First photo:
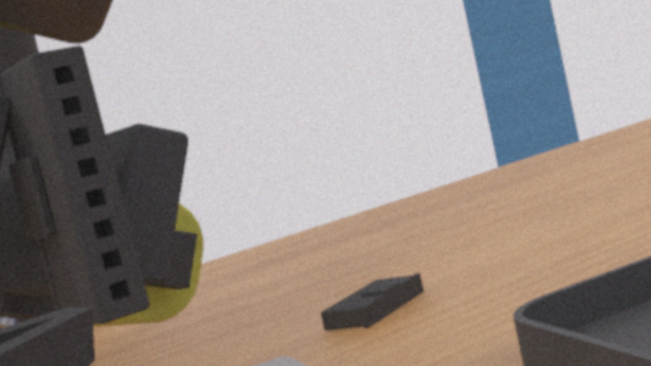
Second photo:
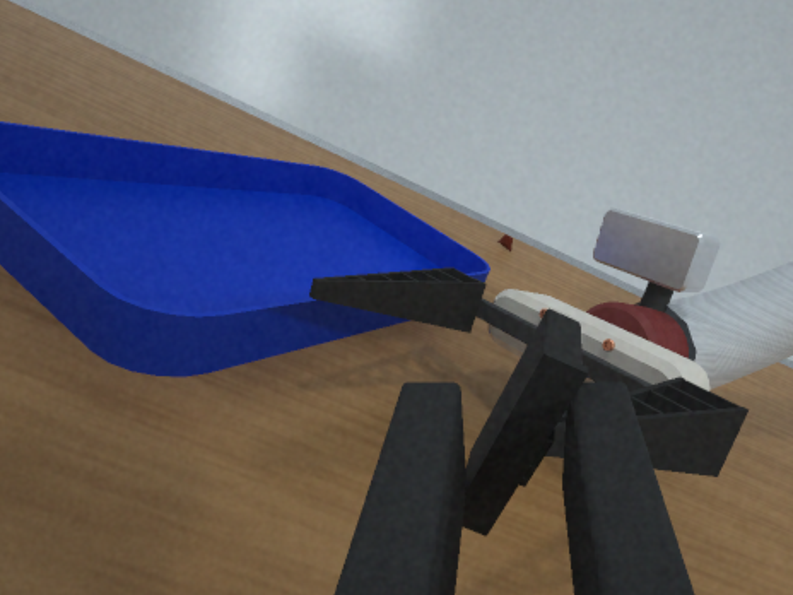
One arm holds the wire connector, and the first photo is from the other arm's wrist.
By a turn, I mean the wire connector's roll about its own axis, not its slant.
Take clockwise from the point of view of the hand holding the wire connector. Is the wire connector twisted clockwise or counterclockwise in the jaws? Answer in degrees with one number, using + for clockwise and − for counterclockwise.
24
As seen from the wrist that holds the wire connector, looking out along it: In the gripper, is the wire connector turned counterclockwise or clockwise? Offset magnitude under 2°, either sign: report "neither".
Clockwise
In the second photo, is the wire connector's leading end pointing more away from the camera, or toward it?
Away
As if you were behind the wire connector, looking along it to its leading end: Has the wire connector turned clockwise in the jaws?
Yes
